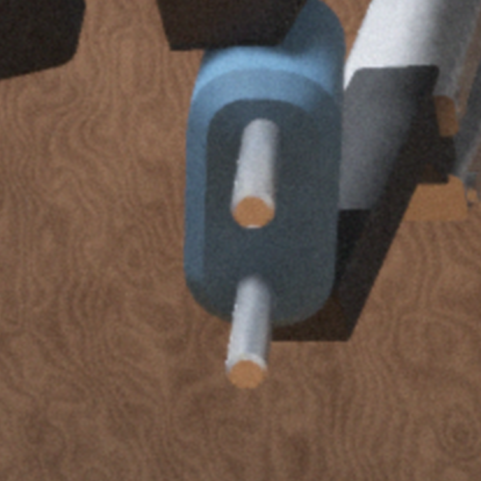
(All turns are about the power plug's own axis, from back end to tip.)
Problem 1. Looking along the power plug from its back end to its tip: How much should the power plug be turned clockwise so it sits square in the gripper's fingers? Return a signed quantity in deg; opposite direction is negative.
14
